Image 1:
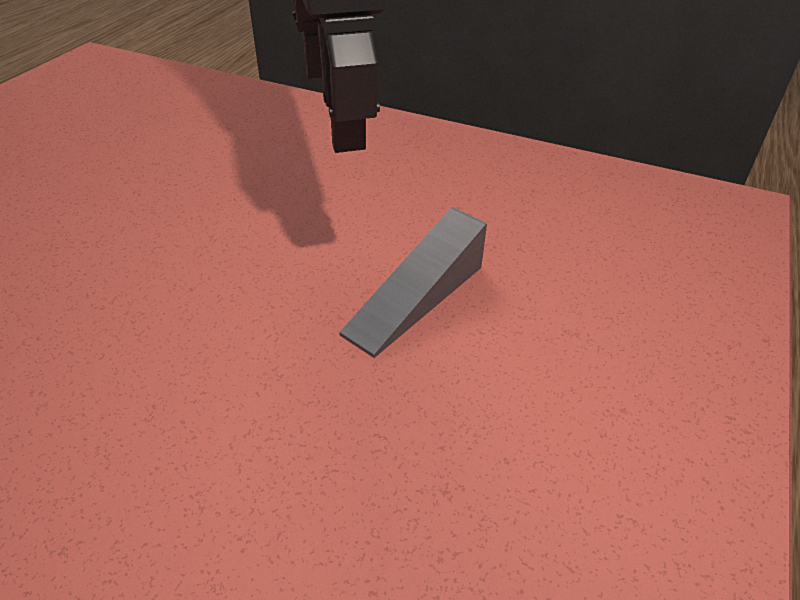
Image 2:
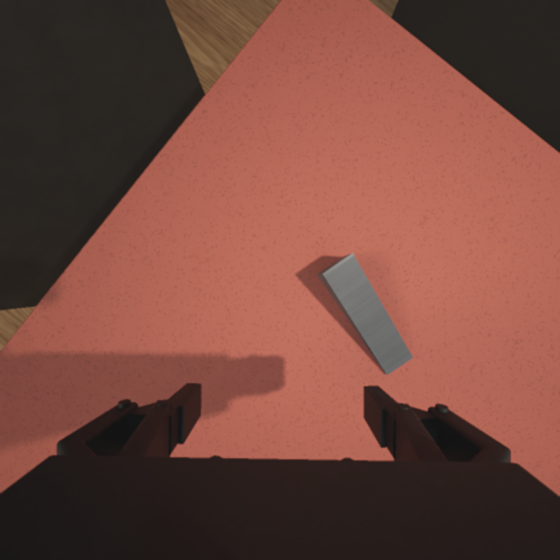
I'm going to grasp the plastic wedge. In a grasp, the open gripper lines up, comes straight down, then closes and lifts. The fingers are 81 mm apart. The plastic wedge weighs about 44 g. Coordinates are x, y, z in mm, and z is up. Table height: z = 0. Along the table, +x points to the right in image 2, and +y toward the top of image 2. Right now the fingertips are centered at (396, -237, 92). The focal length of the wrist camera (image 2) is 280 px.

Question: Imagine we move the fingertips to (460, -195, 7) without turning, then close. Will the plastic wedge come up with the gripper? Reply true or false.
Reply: true
